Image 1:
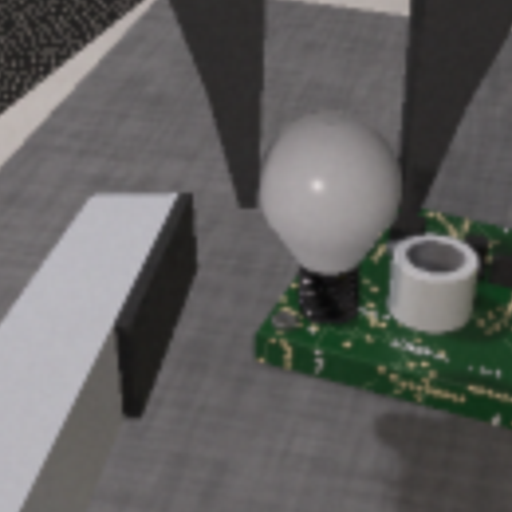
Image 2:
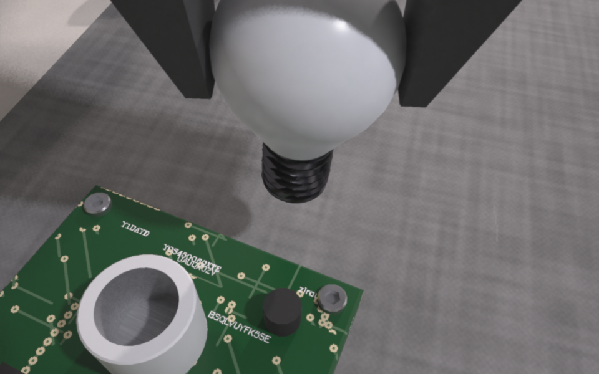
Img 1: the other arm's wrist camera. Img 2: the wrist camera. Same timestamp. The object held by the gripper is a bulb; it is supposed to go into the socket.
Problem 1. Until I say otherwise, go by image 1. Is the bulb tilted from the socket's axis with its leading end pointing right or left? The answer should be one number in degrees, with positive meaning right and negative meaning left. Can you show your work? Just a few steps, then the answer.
Leading end at [329, 308]
30 mm back along its center line: [330, 191]
If it were straight, that would be at [337, 191]
The difference has a component of 7.6 px left
At about 4.77 px/mm, that's 7.6 / 4.77 = 1.6 mm
Its tail end leans asin(1.6 / 30) = 3° that way, so its leading end points right
=> 3
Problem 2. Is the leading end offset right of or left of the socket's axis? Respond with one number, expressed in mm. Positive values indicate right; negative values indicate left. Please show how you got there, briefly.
Leading end at [329, 308], socket at [436, 256]
Gap along the axis ≈ 3.1 mm
Pushed straight in, it lands at [328, 320]
Its miss has a component of 100.8 px left
Scale that way ≈ 4.29 px/mm
Offset = 100.8 / 4.29 = 23.5 mm
=> -23.5
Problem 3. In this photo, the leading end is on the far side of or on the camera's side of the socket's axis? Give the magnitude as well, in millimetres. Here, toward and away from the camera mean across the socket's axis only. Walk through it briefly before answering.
Image 1: leading end at [329, 308], socket at [436, 256]
Image 2: leading end at [294, 178], socket at [136, 304]
Let g be the gap along the axis, d the offset away from image 1's camera, and s the offset to the right in image 1
s ≈ -23.5 mm
In image 1 it looks -14.3 mm out along the axis: 0.85 g + 0.53 d + 0.02 s = -14.3
In image 2 it looks 4.7 mm out along the axis: 0.48 g - 0.59 d + 0.64 s = 4.7
Solving: g = 3.0 mm, d = -31.0 mm
=> camera's side, 31.0 mm
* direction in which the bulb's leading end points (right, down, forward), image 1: [-0.03, 0.86, 0.50]
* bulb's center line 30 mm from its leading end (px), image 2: [306, 60]
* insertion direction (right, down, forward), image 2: [-0.02, 0.61, 0.80]
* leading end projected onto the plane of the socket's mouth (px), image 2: [294, 187]
